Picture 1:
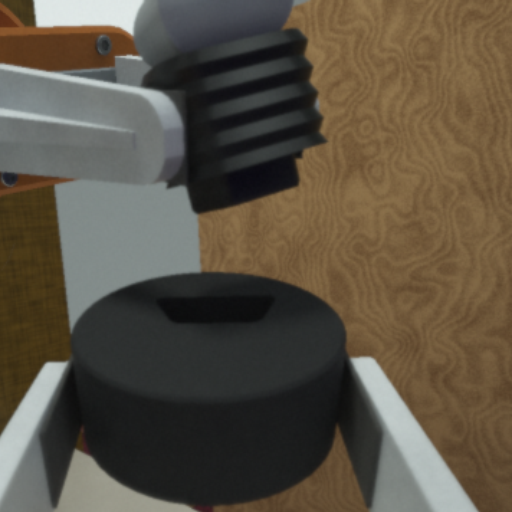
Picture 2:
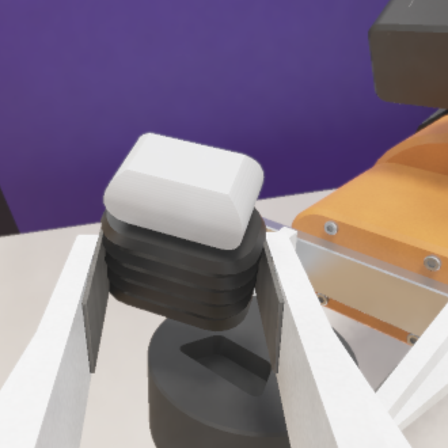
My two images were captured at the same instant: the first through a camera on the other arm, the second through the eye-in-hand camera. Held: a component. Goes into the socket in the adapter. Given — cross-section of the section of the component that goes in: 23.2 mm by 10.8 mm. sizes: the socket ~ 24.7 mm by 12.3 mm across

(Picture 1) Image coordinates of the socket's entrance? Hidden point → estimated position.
[215, 309]
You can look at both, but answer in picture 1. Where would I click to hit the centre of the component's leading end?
[253, 198]
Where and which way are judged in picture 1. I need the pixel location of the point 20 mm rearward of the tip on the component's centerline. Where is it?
[229, 93]
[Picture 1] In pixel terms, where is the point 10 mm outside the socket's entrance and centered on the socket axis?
[215, 262]
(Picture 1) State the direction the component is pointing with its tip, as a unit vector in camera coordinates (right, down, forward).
[0.27, 0.93, 0.26]
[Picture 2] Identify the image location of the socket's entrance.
[230, 360]
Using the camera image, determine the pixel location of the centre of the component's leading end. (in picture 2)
[178, 299]
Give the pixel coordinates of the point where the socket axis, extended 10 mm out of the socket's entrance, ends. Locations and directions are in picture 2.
[232, 327]
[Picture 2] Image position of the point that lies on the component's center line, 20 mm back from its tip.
[182, 240]
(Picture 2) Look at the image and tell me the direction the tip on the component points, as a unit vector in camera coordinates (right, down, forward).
[0.00, 0.71, 0.71]
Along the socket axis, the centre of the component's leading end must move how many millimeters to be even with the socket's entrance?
19 mm
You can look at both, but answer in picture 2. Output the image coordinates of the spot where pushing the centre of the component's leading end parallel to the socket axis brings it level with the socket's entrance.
[178, 365]
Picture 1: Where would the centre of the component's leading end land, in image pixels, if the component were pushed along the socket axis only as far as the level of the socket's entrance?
[251, 287]
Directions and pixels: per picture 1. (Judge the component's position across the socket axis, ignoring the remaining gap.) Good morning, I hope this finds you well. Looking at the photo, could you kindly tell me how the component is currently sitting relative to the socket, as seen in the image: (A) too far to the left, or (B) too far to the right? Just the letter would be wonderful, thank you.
B
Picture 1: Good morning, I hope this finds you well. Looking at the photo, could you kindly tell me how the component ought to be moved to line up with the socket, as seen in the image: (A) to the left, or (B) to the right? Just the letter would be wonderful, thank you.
A
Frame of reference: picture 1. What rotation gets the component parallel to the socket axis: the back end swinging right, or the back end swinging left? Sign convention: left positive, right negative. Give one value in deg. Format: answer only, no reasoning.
-15
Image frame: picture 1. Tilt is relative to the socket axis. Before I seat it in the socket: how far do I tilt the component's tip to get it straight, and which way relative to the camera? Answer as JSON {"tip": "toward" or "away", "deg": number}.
{"tip": "away", "deg": 12}
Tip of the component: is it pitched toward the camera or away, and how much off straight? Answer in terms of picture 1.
Toward, 12°
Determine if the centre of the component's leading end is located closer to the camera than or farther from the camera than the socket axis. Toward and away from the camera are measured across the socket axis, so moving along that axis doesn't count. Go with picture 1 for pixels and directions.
farther
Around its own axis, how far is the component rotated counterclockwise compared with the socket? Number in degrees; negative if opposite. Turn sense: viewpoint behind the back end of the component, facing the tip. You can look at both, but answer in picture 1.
24
